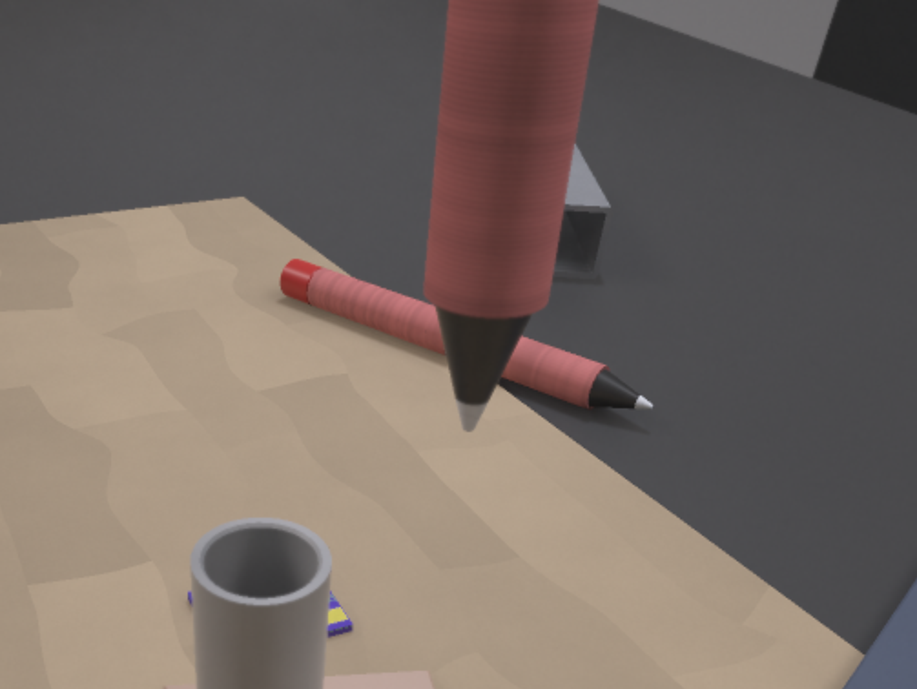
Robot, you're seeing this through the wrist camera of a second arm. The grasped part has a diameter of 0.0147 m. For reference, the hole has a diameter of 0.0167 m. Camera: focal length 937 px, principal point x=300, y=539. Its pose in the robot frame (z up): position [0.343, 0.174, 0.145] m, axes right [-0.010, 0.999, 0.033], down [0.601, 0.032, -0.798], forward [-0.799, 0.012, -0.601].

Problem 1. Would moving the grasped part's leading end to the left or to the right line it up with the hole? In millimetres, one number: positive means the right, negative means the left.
-26.7

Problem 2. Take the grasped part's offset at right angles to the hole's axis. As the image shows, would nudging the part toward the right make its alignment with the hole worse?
Yes

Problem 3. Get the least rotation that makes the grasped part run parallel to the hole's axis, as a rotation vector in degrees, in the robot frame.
[-1, 2, 0]

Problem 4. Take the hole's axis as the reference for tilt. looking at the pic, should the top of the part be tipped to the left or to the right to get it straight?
right

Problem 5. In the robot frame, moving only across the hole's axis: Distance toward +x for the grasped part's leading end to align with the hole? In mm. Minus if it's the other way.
-0.2

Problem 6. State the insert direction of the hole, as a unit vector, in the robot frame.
[0.00, 0.00, -1.00]

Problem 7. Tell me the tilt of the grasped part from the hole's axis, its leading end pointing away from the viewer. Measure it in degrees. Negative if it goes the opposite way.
-1
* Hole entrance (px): x=261, y=558
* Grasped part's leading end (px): x=468, y=429
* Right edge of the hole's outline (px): x=318, y=563
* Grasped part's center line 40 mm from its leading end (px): x=510, y=93
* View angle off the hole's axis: 52°
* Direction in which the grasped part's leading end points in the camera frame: [-0.01, 0.81, 0.58]
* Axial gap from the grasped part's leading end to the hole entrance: 22.7 mm
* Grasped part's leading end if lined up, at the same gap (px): x=262, y=421
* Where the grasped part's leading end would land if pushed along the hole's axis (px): x=446, y=565
